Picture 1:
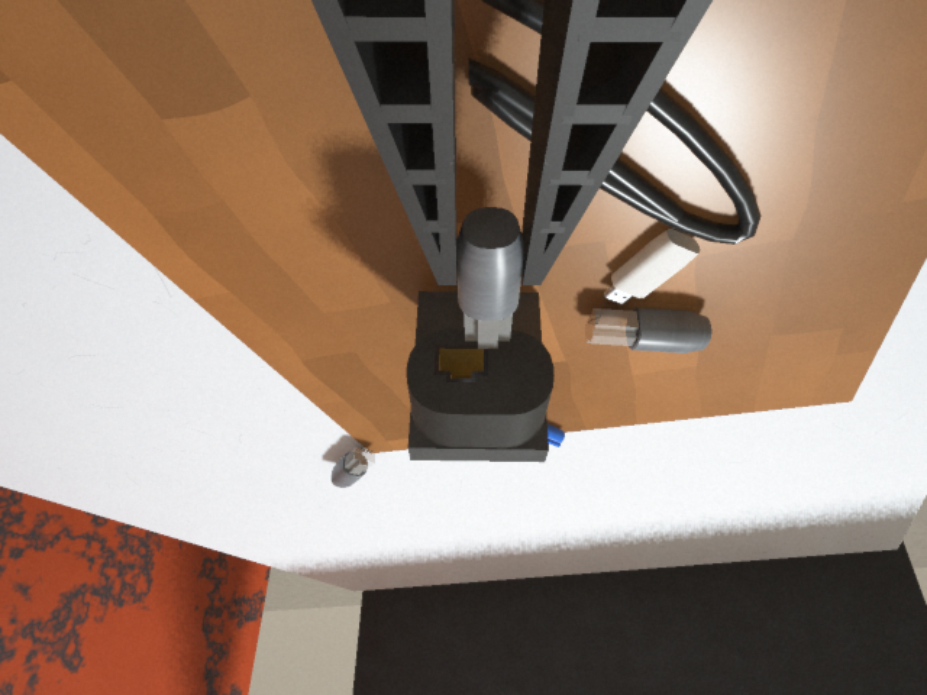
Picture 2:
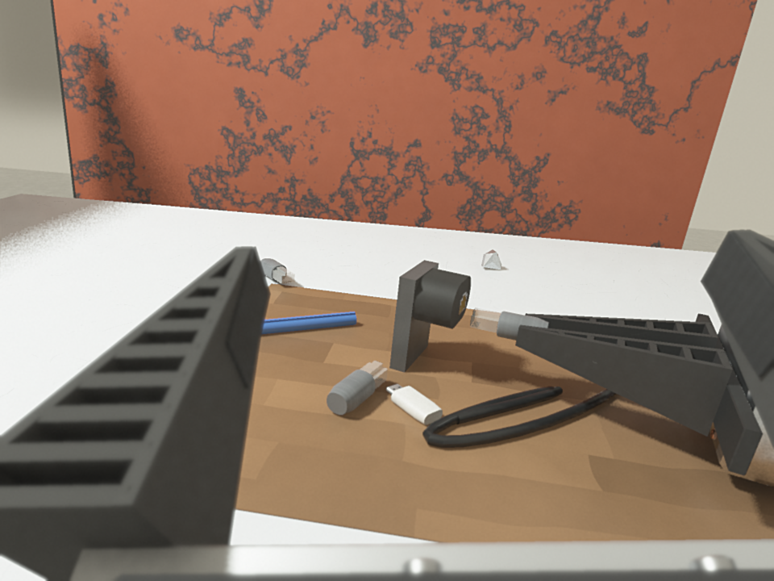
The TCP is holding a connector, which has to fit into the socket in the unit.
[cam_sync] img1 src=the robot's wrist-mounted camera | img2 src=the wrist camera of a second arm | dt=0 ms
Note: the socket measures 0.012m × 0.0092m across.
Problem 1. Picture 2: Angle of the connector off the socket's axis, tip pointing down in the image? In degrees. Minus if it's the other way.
2

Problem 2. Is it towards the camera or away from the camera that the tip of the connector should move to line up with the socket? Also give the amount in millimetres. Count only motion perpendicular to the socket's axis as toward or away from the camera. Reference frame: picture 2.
away, 4.7 mm
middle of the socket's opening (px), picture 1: (461, 359)
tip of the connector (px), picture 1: (487, 330)
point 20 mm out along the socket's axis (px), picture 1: (461, 317)
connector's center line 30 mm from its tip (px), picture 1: (489, 258)
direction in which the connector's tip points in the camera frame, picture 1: [0.02, 0.50, 0.87]
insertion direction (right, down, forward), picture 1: [0.00, 0.53, 0.85]
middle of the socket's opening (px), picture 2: (463, 304)
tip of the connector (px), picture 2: (472, 318)
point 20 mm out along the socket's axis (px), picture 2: (497, 312)
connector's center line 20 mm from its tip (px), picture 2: (508, 325)
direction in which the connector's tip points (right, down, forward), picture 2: [-0.92, -0.18, 0.34]
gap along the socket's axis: 8.2 mm
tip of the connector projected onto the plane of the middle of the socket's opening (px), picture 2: (458, 314)
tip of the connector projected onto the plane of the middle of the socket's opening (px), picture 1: (486, 347)
